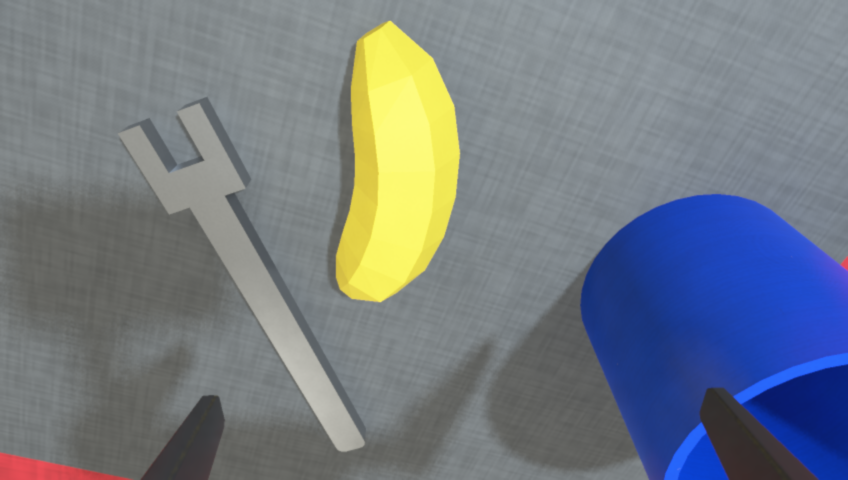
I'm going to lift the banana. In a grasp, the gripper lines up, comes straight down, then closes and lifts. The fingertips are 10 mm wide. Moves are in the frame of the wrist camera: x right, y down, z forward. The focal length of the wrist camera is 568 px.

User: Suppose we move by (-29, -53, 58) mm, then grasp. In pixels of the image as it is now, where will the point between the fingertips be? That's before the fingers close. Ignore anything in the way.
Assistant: (362, 190)

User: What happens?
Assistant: It's held firmly, and lifts cleanly.

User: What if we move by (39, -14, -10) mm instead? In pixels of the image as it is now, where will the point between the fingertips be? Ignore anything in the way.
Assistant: (655, 351)

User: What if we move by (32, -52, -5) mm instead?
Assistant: (614, 169)
